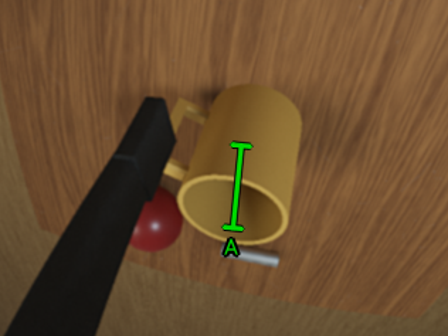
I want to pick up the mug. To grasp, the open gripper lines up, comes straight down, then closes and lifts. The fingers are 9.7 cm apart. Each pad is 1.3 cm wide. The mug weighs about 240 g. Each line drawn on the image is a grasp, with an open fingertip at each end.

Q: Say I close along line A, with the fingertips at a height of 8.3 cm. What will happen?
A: It's held firmly, and lifts cleanly.
